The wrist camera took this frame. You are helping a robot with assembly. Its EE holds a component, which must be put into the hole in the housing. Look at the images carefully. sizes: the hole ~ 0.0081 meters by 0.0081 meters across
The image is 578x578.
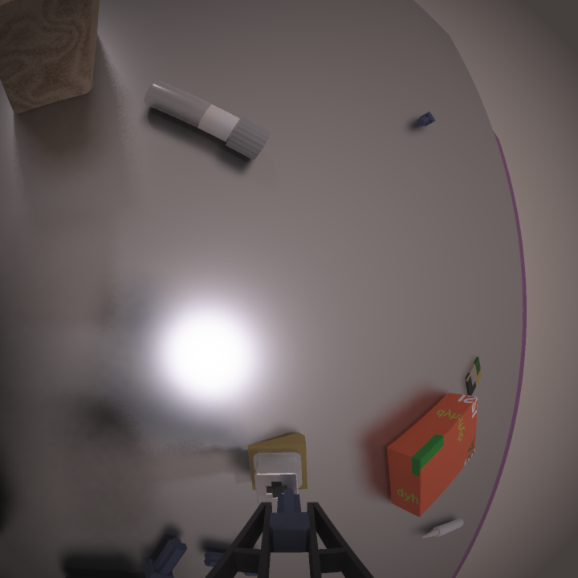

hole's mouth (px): (276, 490)
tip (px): (288, 497)
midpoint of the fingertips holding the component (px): (289, 513)
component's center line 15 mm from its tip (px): (289, 517)
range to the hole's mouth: 11.3 cm
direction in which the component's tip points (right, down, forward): [-0.01, 0.25, 0.97]
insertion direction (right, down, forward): [0.00, 0.07, 1.00]
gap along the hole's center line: 3.3 mm
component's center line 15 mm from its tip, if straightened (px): (288, 523)
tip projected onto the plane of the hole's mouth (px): (288, 492)

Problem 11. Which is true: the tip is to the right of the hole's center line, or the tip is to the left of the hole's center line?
right

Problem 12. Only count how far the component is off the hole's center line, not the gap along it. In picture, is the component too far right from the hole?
Yes

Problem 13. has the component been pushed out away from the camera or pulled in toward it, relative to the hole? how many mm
pushed out away from the camera, 1.3 mm

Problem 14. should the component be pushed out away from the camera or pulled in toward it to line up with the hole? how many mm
pulled in toward the camera, 1.3 mm

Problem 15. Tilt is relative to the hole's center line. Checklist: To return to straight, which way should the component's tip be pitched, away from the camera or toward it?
The tip should be pitched 11° toward the camera.
